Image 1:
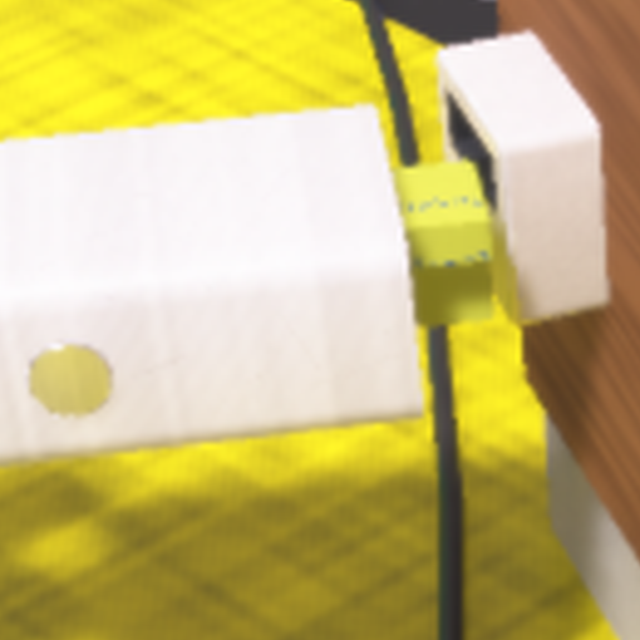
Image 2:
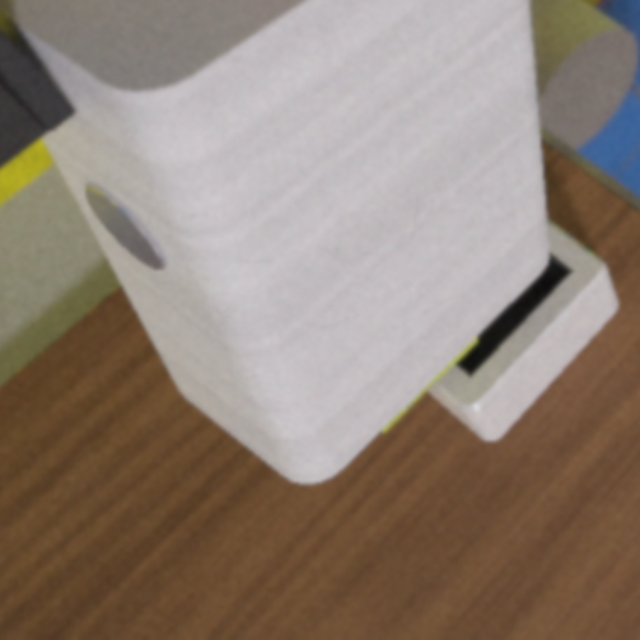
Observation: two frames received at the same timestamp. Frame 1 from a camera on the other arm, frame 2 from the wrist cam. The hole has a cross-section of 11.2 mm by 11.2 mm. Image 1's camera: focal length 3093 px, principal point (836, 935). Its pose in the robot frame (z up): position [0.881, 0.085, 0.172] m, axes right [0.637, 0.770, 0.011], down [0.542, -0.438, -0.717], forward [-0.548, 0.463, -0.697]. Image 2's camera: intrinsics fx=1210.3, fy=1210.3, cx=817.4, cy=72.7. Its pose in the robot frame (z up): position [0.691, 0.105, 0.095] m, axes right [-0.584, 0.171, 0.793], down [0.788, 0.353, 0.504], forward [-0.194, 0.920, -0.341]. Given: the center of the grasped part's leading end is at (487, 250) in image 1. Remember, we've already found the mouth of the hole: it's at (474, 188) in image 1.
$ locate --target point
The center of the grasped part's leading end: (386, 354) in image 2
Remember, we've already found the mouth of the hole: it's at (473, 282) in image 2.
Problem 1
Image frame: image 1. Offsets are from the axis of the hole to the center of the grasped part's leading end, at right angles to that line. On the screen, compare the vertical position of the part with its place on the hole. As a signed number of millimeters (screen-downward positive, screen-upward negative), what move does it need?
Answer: -4.6 mm
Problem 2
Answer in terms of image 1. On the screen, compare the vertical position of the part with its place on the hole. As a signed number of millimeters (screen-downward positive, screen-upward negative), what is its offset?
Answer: +4.6 mm
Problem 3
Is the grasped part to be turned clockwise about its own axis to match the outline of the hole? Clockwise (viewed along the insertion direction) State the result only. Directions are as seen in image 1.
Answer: yes
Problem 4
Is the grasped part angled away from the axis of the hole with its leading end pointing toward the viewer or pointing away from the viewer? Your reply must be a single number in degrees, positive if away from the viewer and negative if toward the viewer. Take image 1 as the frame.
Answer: -10
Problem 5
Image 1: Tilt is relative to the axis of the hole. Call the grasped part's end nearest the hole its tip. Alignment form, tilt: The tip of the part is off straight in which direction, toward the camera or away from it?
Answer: The tip is off straight by 10° toward the camera.
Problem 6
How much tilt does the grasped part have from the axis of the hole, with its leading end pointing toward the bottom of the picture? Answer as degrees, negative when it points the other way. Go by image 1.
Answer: 6
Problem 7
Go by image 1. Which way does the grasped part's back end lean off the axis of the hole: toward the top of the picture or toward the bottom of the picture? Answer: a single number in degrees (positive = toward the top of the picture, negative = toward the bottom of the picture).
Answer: 6
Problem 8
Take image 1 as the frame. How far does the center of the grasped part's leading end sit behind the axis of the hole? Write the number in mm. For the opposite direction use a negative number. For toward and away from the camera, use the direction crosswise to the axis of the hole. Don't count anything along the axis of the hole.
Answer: -7.5
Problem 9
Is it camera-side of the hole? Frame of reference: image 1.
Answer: Yes.
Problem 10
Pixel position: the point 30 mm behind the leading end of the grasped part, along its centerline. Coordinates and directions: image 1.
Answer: (79, 293)
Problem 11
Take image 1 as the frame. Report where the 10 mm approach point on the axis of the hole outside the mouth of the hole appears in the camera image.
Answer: (349, 214)
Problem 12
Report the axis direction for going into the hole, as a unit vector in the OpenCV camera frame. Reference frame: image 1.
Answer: [0.92, -0.27, 0.29]
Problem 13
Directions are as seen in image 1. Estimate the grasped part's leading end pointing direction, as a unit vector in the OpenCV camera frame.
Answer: [0.98, -0.14, 0.15]
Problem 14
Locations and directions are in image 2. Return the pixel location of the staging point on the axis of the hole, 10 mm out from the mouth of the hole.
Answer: (443, 227)
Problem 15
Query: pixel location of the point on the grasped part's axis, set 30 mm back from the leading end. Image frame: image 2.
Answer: (316, 102)
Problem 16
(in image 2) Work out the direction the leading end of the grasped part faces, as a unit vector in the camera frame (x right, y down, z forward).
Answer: [-0.12, 0.68, 0.72]
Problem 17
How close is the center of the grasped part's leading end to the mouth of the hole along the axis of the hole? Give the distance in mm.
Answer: 1.9 mm
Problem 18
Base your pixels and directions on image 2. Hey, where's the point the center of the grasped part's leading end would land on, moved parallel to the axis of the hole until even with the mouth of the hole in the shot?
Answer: (393, 363)
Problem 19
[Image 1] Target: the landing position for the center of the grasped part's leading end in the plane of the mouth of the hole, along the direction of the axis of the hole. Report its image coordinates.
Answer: (511, 244)
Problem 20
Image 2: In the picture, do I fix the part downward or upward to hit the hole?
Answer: Fix it upward in the picture.
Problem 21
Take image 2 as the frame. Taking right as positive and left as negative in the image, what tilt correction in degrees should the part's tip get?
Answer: 7°
